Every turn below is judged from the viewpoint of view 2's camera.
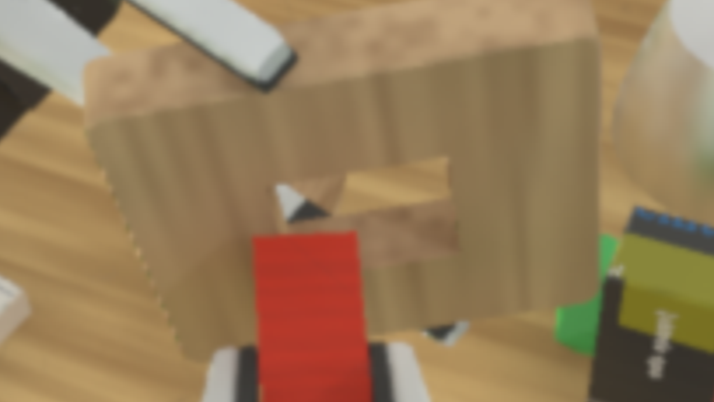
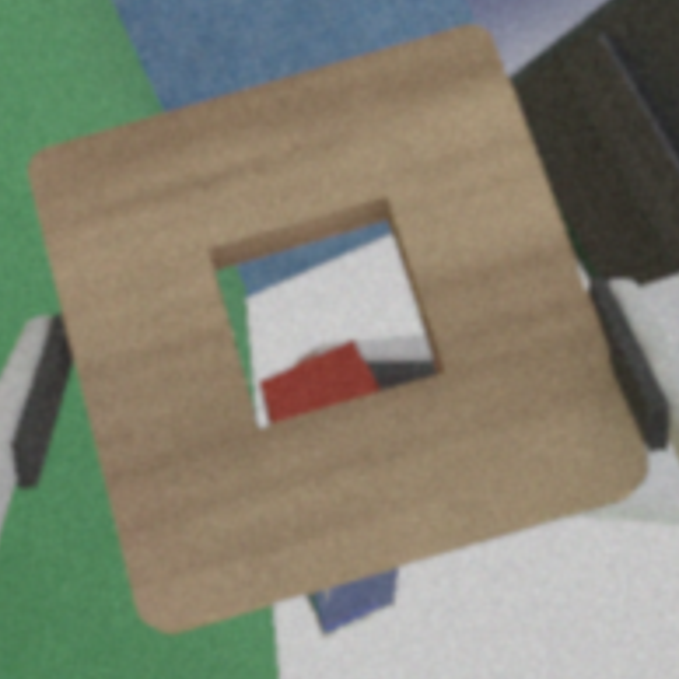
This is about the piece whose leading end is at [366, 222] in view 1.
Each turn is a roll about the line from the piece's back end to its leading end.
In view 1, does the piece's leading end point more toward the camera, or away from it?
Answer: Toward
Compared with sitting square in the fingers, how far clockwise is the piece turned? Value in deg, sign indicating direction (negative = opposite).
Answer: -13
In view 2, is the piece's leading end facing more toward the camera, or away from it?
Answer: Away
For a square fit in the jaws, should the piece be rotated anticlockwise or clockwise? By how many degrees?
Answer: Clockwise, 13 deg
